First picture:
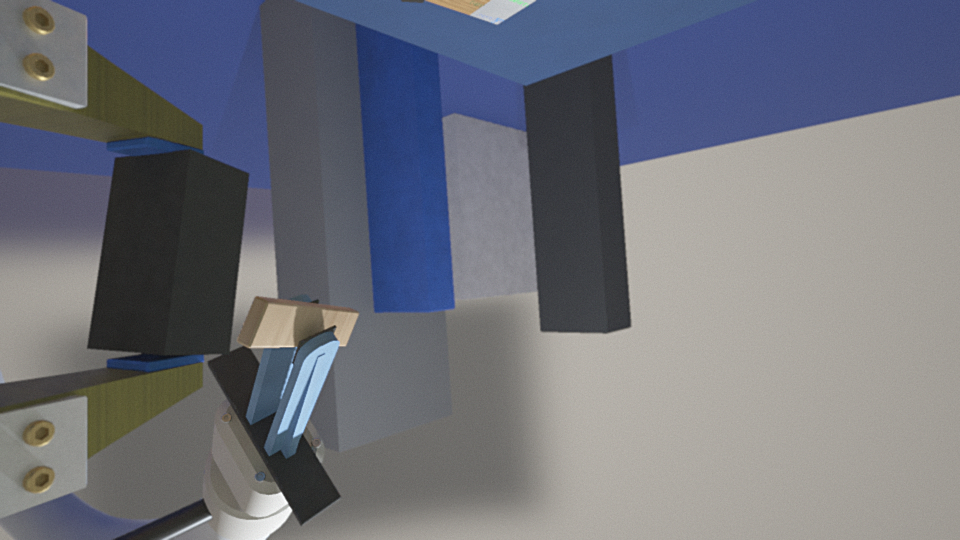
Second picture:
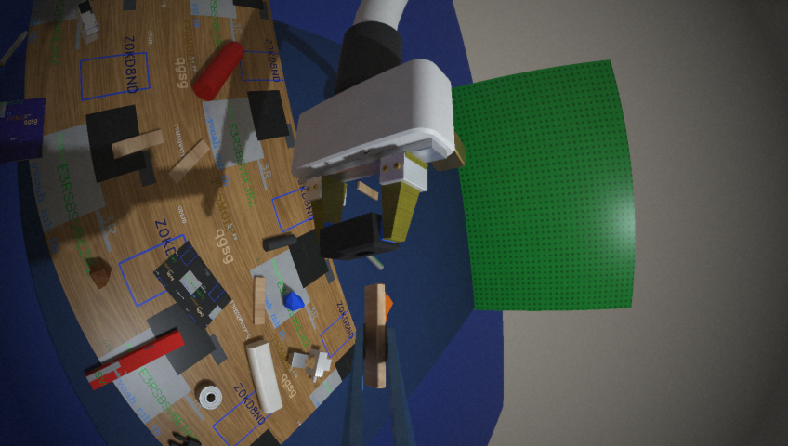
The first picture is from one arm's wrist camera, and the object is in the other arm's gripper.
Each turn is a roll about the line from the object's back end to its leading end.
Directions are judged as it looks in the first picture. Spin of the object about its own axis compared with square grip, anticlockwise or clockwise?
anticlockwise
